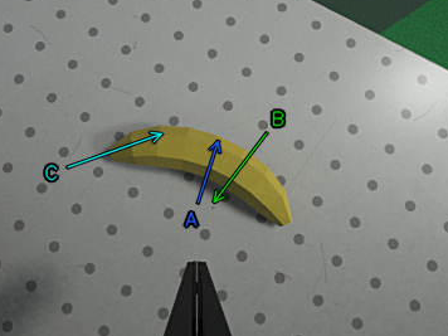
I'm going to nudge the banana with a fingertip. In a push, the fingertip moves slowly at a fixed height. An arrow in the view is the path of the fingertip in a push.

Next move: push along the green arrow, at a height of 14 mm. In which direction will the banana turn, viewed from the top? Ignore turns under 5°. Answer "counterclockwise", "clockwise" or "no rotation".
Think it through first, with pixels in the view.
The push goes from (266, 133) to (214, 201).
In the view, it goes mostly down.
The center of mass is at (206, 163).
The push's line passes right of the center of mass.
Pushing down, right of the center of mass, turns it clockwise.
Answer: clockwise
